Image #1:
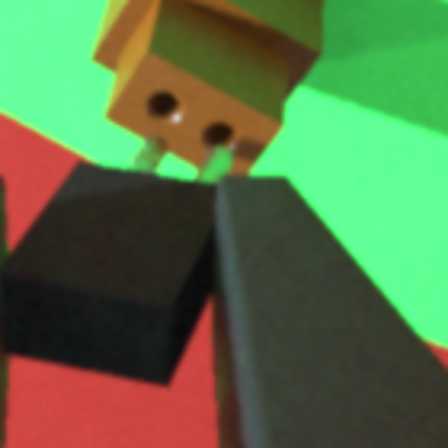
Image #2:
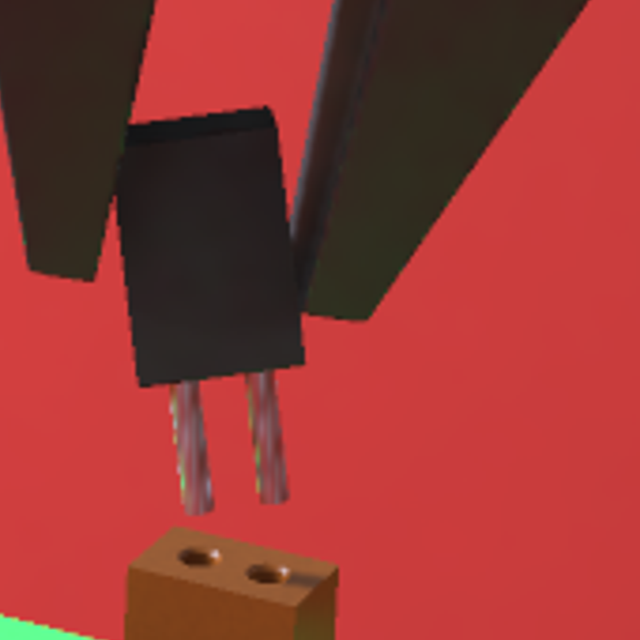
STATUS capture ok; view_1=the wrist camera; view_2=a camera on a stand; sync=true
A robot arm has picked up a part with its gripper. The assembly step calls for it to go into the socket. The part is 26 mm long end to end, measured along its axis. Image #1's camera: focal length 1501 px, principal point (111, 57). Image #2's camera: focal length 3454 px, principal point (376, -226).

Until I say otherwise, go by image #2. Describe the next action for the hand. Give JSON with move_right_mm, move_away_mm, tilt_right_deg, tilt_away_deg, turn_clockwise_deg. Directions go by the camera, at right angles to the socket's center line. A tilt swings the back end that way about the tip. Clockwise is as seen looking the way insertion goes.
{"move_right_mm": 0.0, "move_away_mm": 0.0, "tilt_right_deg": 10, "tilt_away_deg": -6, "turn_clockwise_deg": 28}
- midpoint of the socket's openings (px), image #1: (192, 122)
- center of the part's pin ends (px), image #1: (187, 152)
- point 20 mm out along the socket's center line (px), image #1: (166, 277)
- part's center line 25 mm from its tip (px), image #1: (87, 321)
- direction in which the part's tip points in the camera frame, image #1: [0.29, -0.36, 0.89]
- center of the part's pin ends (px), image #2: (237, 505)
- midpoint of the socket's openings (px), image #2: (233, 565)
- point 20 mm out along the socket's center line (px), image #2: (248, 285)
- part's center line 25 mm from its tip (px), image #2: (192, 141)
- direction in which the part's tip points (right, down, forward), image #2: [0.11, 0.99, 0.11]
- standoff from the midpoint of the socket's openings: 4.4 mm
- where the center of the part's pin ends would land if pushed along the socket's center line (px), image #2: (234, 565)
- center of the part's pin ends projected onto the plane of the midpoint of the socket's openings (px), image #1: (193, 122)
